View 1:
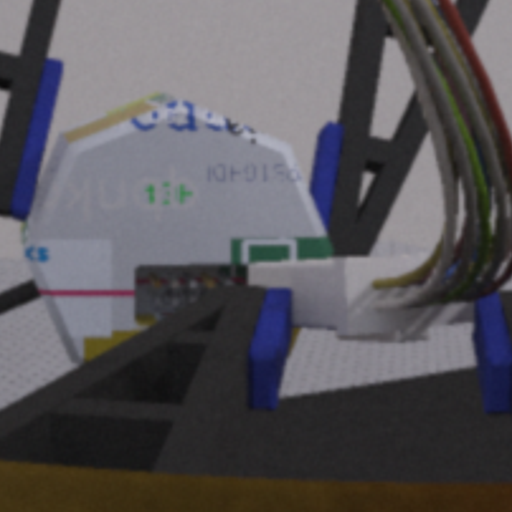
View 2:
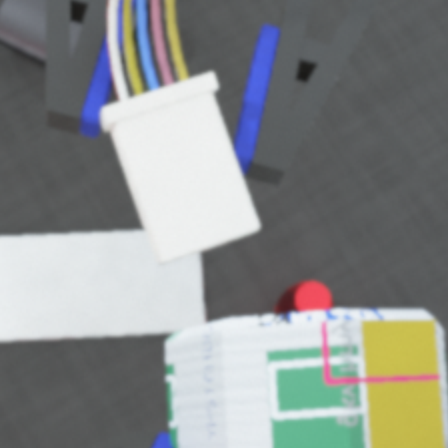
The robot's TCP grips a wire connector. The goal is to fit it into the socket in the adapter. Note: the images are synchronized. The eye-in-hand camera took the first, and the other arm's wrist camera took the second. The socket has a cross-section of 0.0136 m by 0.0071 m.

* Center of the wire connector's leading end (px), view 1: (302, 290)
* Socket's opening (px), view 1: (195, 295)
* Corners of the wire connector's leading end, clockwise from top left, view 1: (246, 263), (353, 257), (356, 316), (249, 325)
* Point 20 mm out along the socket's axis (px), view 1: (222, 330)
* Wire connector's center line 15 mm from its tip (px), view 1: (381, 291)
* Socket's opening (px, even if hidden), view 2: (288, 331)
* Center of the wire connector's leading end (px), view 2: (208, 248)
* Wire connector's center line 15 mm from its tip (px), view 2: (168, 134)
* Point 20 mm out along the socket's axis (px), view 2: (278, 178)
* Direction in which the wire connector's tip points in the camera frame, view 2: [0.34, 0.94, -0.08]
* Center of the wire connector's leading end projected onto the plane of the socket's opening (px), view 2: (213, 332)
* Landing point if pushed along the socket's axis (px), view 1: (282, 275)
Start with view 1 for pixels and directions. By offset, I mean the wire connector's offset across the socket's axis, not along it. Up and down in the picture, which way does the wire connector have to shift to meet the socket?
Down
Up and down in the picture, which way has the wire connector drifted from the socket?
Up
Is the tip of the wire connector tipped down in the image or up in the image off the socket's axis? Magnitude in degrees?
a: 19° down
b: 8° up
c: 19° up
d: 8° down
d
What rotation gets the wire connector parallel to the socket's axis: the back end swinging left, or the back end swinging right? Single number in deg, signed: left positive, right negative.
18
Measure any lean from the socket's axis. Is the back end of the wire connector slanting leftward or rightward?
It slants rightward.
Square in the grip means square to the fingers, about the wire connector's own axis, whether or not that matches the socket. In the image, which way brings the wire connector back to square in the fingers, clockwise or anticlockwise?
clockwise
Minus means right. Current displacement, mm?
-10 mm
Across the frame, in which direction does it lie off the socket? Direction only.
right
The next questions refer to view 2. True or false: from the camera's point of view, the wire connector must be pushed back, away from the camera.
True
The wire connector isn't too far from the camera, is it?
No, it isn't.
